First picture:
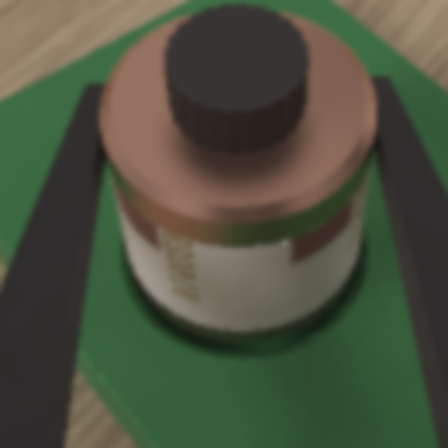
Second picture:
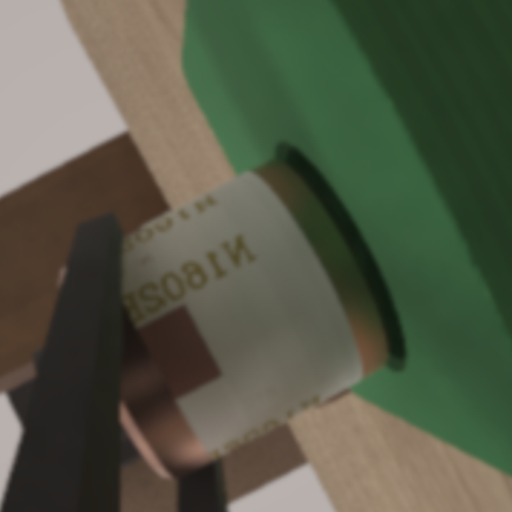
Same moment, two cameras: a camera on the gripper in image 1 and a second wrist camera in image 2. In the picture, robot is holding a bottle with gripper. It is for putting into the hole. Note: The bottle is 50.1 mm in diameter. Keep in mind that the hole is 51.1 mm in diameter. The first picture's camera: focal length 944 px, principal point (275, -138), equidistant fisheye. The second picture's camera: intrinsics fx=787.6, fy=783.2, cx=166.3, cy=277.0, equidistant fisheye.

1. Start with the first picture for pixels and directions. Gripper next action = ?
It's lined up and straight, so guide it straight in.
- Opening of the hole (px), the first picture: (243, 248)
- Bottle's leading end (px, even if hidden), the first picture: (243, 244)
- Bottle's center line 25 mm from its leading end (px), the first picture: (241, 183)
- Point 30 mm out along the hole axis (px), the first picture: (241, 173)
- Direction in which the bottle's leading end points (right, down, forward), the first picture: [-0.01, 0.80, 0.60]
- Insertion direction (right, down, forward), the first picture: [-0.01, 0.80, 0.59]
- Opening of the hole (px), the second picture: (337, 258)
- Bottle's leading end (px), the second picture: (333, 259)
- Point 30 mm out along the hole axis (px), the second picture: (212, 324)
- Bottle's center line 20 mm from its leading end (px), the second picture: (250, 304)
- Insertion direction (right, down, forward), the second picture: [0.89, -0.46, 0.01]
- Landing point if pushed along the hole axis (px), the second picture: (337, 257)
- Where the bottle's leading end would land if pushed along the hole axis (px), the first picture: (243, 246)
